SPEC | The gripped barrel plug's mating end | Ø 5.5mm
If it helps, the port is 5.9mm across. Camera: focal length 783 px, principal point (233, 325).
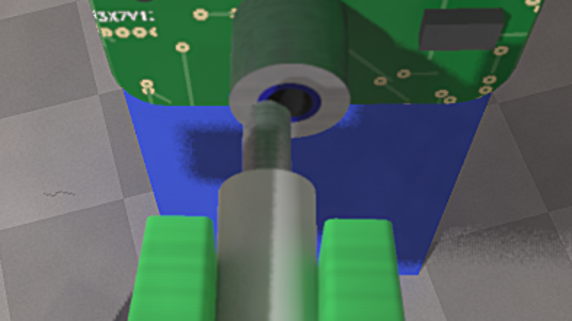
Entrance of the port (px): (289, 103)
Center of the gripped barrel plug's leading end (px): (266, 111)
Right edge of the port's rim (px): (313, 103)
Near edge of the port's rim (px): (289, 88)
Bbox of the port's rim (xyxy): [265, 88, 313, 117]
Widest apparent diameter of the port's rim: 48 px
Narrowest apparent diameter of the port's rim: 29 px
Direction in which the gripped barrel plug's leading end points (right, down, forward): [0.02, -0.94, 0.35]
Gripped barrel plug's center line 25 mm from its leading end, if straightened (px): (263, 313)
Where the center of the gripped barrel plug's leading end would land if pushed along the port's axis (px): (267, 74)

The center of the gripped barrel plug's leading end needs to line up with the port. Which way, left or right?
Right

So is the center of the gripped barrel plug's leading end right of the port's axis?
No

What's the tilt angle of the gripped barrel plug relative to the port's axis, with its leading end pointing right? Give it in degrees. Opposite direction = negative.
-1

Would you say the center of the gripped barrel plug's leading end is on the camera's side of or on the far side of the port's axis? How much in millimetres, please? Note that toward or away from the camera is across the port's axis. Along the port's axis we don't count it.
Camera's side, 5.5 mm

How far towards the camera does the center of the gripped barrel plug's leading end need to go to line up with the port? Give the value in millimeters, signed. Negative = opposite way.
-5.5
